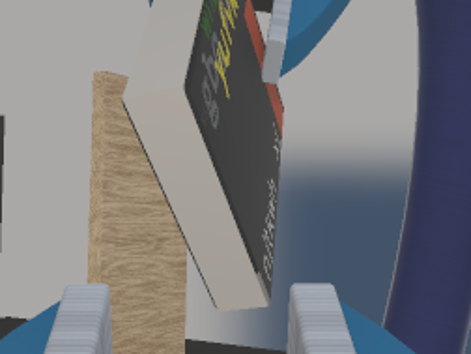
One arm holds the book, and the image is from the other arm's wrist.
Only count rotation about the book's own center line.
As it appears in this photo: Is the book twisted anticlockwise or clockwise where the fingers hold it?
anticlockwise
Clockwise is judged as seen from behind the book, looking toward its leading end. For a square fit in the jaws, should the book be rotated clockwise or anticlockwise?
anticlockwise
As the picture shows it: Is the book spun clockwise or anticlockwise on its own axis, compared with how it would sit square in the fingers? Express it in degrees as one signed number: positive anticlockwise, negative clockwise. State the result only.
22.7
